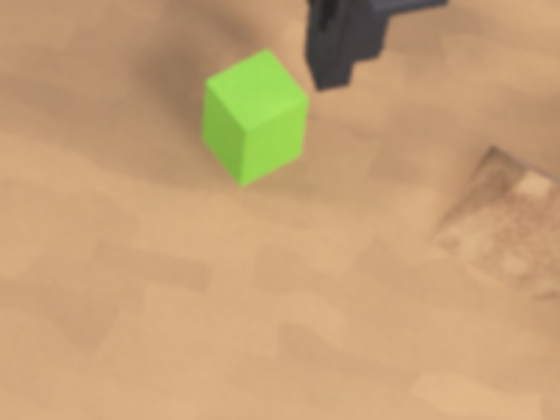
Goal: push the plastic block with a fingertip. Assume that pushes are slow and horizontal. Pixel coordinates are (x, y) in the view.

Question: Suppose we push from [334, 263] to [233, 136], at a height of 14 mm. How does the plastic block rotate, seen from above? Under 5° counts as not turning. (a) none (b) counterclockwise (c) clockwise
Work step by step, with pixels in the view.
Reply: In the view, it goes mostly up.
The center of mass is at [254, 118]. Projected to the push's height, it's at [253, 124].
The push's line passes left of the center of mass.
Pushing up, left of the center of mass, turns it clockwise.
Answer: c
